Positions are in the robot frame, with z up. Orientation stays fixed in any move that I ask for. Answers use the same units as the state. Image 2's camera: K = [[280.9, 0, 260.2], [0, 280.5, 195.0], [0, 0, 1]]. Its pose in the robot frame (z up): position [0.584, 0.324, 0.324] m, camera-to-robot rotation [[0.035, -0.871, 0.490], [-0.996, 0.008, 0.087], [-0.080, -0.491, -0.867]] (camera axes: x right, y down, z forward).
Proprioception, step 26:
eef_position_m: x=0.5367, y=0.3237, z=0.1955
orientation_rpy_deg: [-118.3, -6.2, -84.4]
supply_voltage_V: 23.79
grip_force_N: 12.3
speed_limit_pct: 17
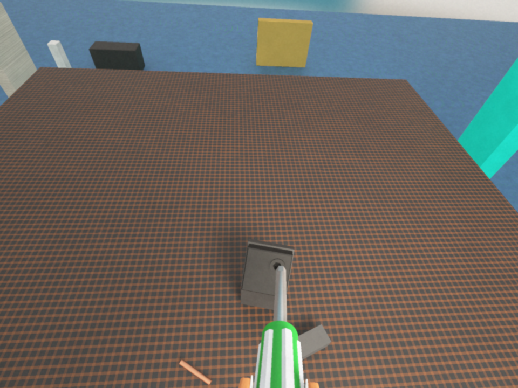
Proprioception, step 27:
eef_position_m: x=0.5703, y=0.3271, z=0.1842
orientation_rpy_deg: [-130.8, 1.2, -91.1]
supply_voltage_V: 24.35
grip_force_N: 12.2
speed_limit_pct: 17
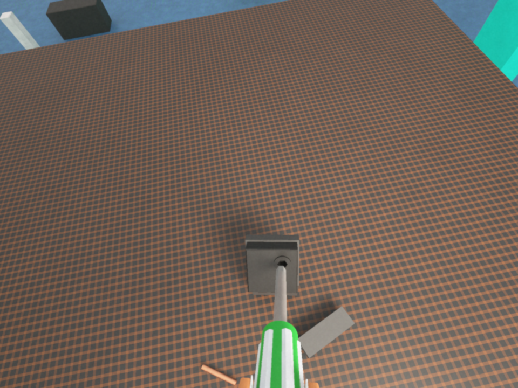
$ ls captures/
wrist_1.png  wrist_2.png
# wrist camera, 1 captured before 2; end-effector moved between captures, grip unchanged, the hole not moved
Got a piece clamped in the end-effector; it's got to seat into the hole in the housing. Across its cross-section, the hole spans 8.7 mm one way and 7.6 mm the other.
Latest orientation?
[-130.8, 1.2, -91.1]
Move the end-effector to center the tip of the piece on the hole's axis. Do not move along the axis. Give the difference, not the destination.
x=-0.0005, y=-0.0011, z=-0.0006
